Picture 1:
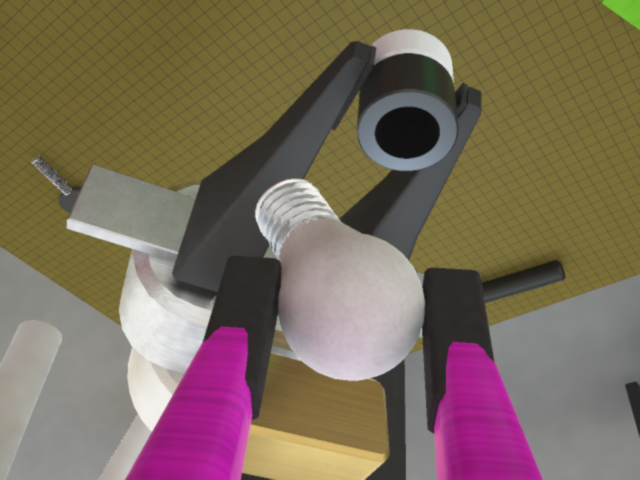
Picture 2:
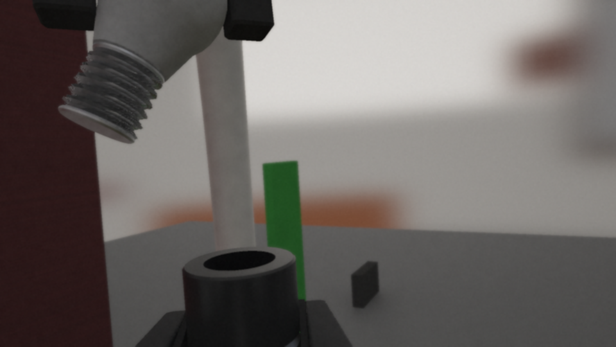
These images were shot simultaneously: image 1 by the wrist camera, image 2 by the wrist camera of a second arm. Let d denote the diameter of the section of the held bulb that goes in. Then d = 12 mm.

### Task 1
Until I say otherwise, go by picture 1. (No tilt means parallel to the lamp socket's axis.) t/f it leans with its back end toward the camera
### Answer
true

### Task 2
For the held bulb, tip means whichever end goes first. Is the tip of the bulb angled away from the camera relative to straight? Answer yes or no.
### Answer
yes

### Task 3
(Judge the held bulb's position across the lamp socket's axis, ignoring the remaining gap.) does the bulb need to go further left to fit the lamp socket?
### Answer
no

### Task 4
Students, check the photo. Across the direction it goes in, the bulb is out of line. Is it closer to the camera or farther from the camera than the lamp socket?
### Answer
Closer

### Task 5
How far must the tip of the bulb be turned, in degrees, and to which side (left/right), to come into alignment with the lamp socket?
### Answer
28.1 degrees, right
